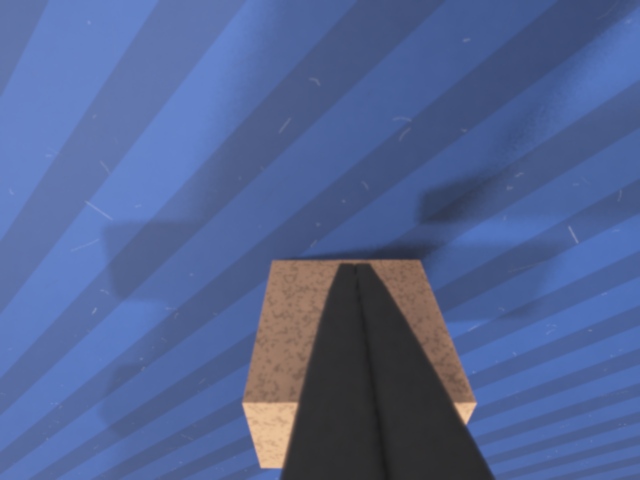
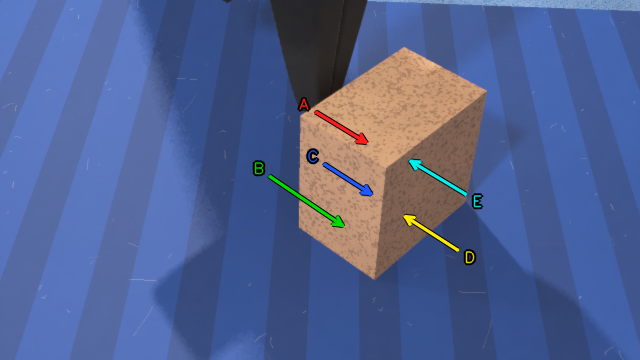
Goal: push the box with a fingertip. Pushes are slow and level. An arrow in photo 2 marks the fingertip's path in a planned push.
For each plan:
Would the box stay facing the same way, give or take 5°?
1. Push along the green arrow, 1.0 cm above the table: No
